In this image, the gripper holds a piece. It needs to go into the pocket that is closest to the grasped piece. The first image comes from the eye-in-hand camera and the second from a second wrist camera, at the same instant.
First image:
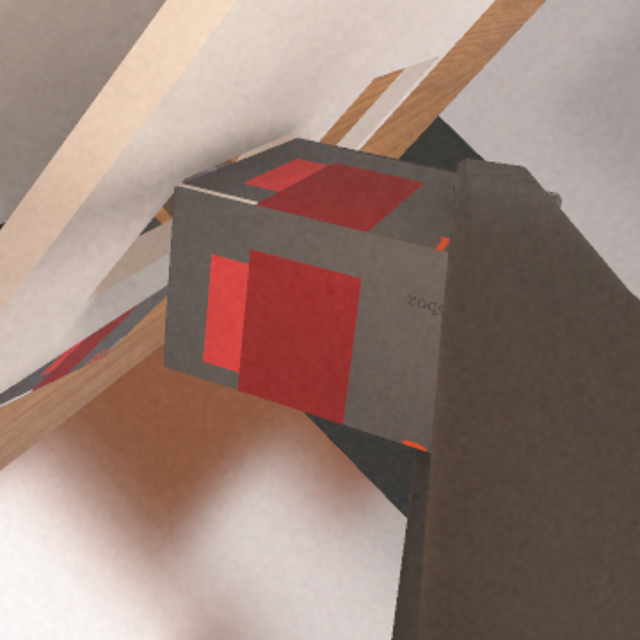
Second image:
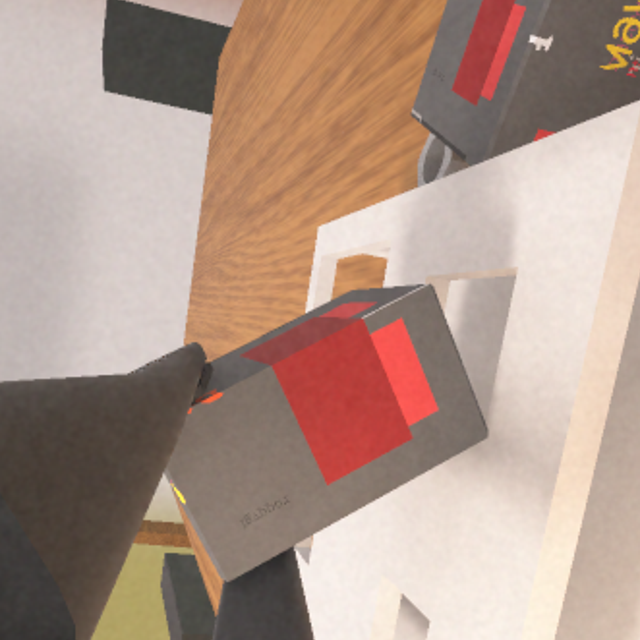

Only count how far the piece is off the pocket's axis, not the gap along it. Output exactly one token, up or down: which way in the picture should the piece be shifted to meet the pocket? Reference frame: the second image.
up

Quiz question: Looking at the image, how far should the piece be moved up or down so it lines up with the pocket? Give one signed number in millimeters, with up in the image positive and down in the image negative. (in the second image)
+2.7 mm

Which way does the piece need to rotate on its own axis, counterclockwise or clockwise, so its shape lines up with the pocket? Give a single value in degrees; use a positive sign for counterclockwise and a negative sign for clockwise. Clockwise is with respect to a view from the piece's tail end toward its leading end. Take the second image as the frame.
0

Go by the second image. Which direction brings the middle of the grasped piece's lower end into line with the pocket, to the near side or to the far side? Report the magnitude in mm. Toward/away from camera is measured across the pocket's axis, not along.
3.3 mm to the far side
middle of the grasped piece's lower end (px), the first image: (235, 236)
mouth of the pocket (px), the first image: (204, 206)
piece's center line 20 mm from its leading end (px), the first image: (324, 259)
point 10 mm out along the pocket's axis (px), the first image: (237, 239)
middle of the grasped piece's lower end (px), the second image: (417, 354)
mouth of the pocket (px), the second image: (451, 347)
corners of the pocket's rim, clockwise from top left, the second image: (426, 276), (518, 266), (483, 436), (402, 408)
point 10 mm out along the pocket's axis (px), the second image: (412, 341)
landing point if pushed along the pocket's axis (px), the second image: (456, 360)
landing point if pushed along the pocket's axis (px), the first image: (202, 202)
